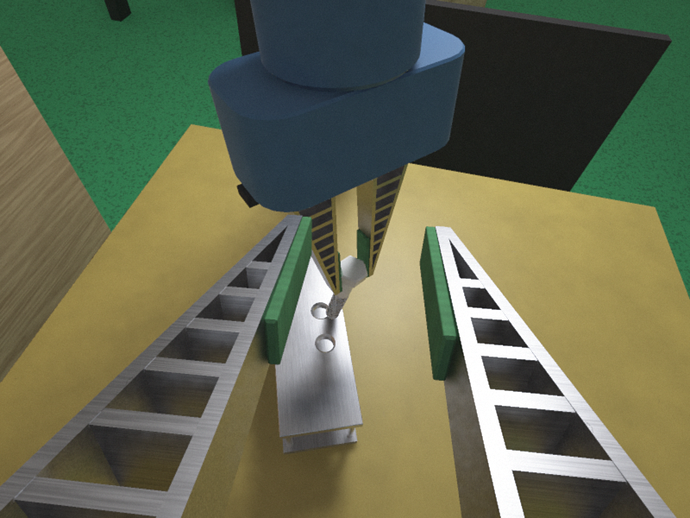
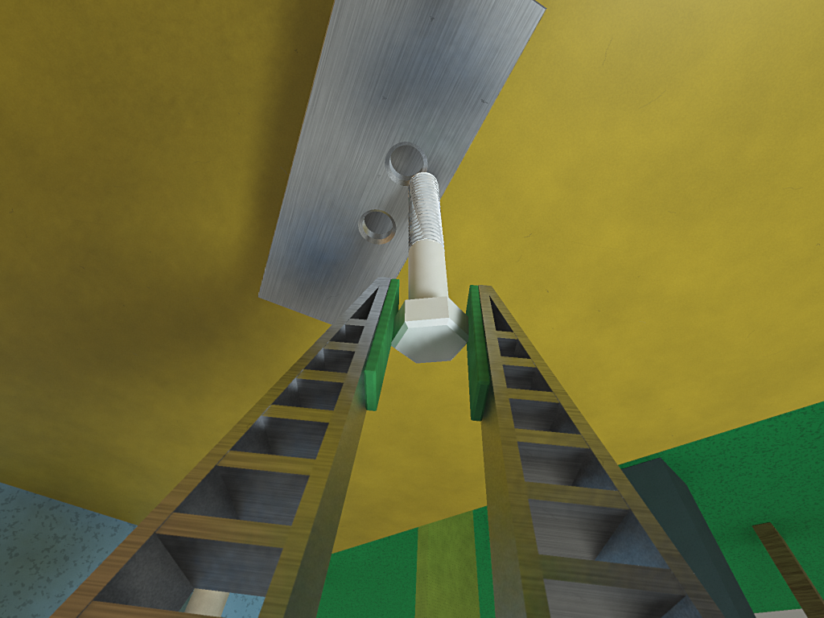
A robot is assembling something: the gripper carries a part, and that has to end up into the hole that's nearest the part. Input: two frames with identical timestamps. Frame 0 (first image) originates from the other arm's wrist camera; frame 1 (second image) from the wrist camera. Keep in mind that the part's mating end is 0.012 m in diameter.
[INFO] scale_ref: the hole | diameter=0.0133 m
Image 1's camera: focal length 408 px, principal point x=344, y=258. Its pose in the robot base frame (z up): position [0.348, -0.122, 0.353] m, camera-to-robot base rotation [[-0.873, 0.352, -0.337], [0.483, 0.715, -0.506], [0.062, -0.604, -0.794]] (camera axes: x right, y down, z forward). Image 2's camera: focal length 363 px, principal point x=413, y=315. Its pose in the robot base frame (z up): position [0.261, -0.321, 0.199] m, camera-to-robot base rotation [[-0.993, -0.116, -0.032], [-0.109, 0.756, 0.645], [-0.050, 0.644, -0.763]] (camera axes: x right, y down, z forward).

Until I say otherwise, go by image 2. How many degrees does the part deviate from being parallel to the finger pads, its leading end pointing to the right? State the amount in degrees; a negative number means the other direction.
-6
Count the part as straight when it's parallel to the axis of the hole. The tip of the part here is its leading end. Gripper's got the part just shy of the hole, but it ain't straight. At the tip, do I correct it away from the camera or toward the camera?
Away
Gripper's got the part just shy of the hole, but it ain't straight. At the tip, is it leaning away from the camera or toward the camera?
Toward
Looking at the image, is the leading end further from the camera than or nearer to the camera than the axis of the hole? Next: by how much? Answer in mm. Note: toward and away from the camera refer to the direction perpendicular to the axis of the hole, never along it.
6.4 mm further
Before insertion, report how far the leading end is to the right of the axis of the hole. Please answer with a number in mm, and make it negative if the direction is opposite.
+7.7
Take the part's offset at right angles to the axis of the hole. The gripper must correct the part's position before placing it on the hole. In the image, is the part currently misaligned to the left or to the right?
To the right
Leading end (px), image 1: x=332, y=312
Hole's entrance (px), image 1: x=320, y=310
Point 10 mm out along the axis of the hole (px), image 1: x=320, y=304
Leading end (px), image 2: x=423, y=185
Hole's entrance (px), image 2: x=406, y=164
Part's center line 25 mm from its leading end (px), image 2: x=425, y=223
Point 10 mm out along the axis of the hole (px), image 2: x=404, y=173
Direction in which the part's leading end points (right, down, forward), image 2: [-0.01, -0.77, 0.64]
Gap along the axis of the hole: 1.2 mm
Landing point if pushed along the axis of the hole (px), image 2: x=423, y=184
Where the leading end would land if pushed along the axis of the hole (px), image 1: x=332, y=313
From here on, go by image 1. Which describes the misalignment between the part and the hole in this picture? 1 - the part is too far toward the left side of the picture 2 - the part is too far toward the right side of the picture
2
